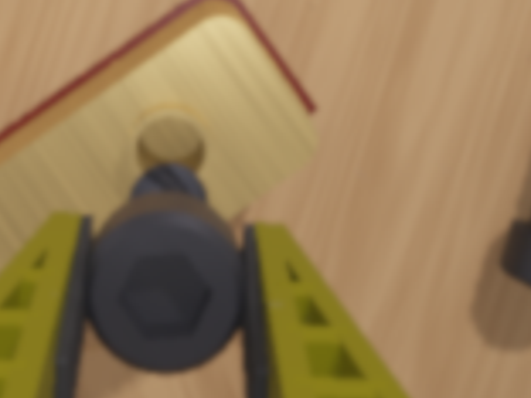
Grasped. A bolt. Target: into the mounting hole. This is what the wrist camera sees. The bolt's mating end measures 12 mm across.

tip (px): (168, 201)
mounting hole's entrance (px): (170, 151)
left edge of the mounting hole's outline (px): (135, 151)
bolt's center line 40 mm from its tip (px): (165, 285)
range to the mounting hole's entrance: 22.4 cm
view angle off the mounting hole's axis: 11 degrees
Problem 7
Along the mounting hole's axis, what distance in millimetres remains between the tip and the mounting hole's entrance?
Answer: Can't tell exactly when looking along the axis: about 34 to 57 mm. A side view would help.
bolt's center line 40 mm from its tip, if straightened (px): (165, 284)
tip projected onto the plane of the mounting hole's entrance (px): (171, 151)
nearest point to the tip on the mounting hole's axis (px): (168, 201)
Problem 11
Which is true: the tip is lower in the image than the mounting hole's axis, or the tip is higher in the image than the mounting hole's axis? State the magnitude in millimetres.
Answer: 0 mm
